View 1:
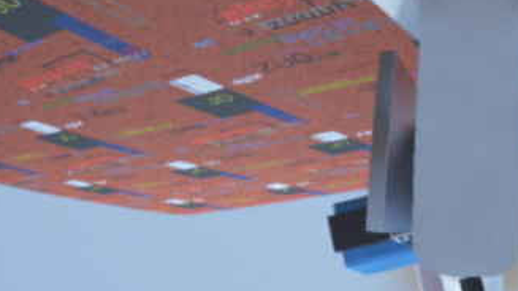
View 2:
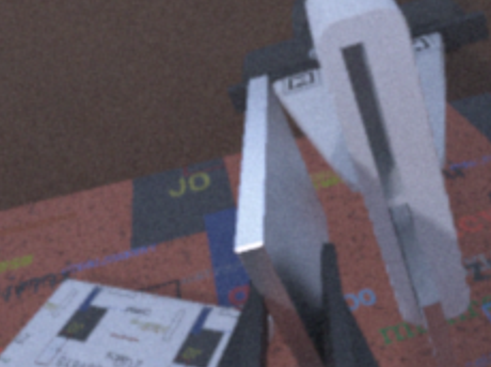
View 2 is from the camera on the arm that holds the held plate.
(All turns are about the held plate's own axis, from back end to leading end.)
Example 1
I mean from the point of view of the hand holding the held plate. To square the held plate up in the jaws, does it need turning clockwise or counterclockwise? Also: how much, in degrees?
clockwise, 18°
